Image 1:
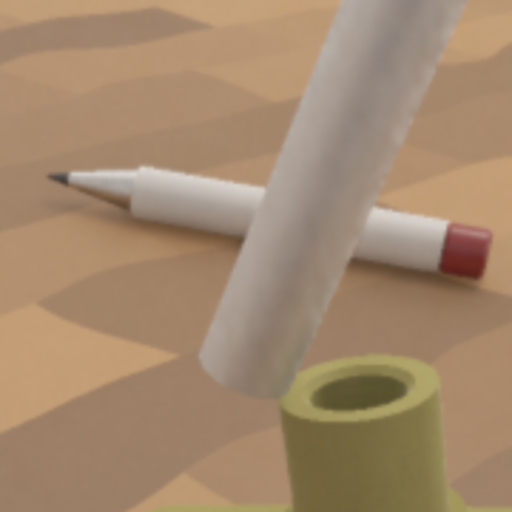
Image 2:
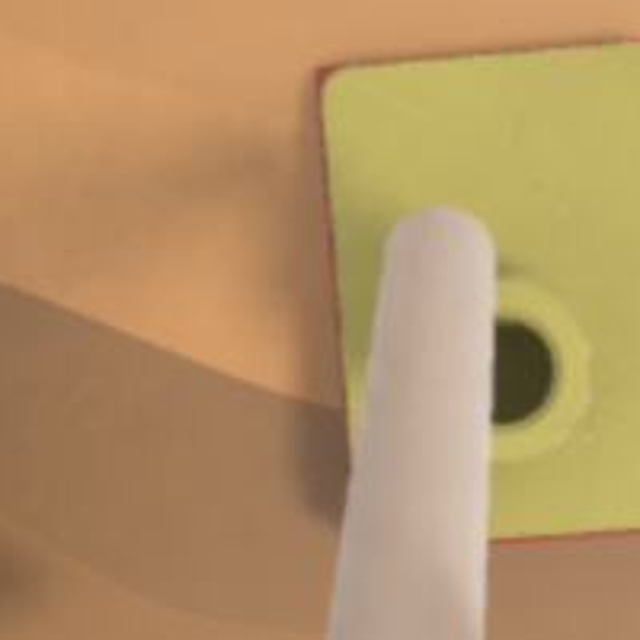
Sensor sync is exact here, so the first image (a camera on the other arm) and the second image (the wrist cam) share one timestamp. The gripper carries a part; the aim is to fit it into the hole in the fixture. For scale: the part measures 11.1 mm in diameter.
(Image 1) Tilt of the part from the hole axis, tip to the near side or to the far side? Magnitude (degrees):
9° to the far side

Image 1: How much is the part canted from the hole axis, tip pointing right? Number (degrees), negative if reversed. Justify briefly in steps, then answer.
Tip at (245, 370)
30 mm back along its center line: (348, 130)
If it were straight, that would be at (205, 105)
The difference has a component of 138.6 px right
At about 9.77 px/mm, that's 138.6 / 9.77 = 14.2 mm
Its back end leans asin(14.2 / 30) = 28° that way, so its tip points left
=> -28

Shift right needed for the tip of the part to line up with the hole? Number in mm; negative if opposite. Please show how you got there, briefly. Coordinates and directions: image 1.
Tip at (245, 370), hole at (357, 387)
Gap along the axis ≈ 4.5 mm
Pushed straight in, it lands at (250, 406)
Its miss has a component of 108.8 px left
Scale that way ≈ 8.66 px/mm
Offset = 108.8 / 8.66 = 12.6 mm
=> 12.6

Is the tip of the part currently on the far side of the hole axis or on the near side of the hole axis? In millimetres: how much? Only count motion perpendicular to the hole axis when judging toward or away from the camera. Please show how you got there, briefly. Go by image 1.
Tip at (245, 370), hole at (357, 387)
Gap along the axis ≈ 4.5 mm
Pushed straight in, it lands at (250, 406)
Its miss has a component of 4.4 px to the near side
Scale that way ≈ 3.43 px/mm
Offset = 4.4 / 3.43 = 1.3 mm
=> 1.3 mm to the near side
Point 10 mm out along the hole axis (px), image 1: (349, 305)
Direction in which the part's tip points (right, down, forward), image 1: [-0.33, 0.74, 0.58]
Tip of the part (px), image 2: (440, 257)
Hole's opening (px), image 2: (499, 371)
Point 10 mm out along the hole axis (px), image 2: (492, 368)
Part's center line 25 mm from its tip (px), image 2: (429, 373)
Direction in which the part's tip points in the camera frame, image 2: [0.00, -0.58, 0.82]
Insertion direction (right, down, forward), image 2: [0.05, -0.10, 0.99]
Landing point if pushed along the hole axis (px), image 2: (444, 261)

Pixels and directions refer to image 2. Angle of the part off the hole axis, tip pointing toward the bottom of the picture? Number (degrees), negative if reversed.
-29

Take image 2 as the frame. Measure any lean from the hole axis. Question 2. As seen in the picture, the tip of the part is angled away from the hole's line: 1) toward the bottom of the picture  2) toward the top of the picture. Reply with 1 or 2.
2

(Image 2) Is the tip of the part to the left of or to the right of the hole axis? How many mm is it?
5.7 mm left

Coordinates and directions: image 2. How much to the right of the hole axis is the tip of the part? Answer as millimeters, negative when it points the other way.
-5.7
